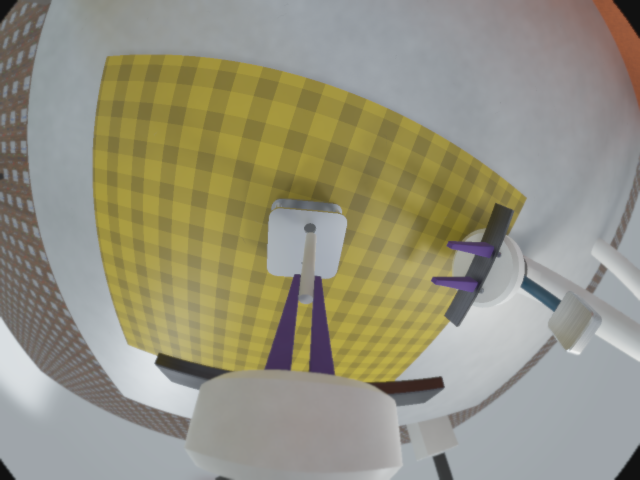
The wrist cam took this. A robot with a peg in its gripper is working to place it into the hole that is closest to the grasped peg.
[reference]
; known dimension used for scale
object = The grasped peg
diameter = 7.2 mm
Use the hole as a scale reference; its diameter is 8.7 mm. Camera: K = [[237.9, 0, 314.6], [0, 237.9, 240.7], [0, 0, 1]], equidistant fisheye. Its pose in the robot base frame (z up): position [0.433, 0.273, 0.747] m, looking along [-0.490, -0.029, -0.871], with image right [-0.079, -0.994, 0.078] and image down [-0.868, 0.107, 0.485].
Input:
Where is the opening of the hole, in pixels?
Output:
[310, 228]
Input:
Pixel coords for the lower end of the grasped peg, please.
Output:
[311, 236]
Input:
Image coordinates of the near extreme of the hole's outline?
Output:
[309, 223]
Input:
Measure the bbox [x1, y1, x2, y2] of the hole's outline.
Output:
[303, 223, 316, 234]
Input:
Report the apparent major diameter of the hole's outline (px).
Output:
12 px
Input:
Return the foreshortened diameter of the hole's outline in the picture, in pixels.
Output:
11 px
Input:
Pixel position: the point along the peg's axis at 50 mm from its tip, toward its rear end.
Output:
[306, 293]
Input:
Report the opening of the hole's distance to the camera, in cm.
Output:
16.7 cm
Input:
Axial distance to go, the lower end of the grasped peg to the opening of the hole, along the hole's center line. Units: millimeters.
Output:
10.8 mm
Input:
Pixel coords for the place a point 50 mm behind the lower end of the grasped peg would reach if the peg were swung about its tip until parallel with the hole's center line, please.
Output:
[317, 285]
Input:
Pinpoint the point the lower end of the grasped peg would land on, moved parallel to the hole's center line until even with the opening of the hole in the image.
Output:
[310, 229]
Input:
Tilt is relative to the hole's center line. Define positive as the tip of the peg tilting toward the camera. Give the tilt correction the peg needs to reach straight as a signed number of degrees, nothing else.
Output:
-5
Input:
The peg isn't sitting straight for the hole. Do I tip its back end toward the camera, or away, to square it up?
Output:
Toward
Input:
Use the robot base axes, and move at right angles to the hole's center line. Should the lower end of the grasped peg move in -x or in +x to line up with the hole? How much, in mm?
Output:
+x, 0.7 mm
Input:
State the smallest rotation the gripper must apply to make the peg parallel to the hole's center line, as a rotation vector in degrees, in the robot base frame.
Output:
[7, 5, 0]
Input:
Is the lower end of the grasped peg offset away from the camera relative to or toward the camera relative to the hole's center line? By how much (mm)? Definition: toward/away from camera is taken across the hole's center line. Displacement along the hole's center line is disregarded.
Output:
away, 0.7 mm
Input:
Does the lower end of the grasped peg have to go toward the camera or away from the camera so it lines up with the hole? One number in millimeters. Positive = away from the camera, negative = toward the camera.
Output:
-0.7
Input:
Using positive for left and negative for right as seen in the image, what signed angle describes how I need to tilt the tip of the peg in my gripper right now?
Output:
7°
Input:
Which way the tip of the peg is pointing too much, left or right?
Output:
It points too much to the right.
